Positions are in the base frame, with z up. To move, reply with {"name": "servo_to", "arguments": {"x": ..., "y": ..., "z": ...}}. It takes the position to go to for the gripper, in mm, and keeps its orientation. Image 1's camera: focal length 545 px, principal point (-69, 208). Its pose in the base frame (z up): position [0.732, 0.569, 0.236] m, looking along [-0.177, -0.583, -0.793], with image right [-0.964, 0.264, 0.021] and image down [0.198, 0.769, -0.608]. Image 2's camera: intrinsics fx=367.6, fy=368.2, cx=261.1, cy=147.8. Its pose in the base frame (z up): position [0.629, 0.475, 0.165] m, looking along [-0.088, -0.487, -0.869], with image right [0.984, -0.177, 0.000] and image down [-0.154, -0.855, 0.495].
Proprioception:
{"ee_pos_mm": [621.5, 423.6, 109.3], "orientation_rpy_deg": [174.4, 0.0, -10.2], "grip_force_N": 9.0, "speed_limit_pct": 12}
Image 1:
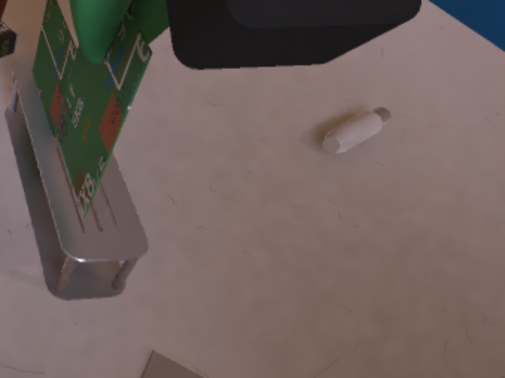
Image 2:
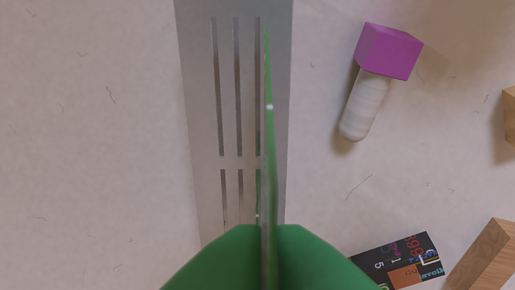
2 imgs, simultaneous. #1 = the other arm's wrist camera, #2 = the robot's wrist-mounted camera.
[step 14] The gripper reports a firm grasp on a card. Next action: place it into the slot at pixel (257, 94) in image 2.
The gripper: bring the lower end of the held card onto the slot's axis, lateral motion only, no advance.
{"name": "servo_to", "arguments": {"x": 618.7, "y": 424.3, "z": 109.3}}
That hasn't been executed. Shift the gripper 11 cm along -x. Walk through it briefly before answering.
Now at [621.5, 423.6, 109.3]
Move by [-110.0, 0.0, 0.0]
x: 621.5 - 110.0 = 511.5
y: 423.6 + 0.0 = 423.6
z: 109.3 + 0.0 = 109.3
So: {"name": "servo_to", "arguments": {"x": 511.5, "y": 423.6, "z": 109.3}}
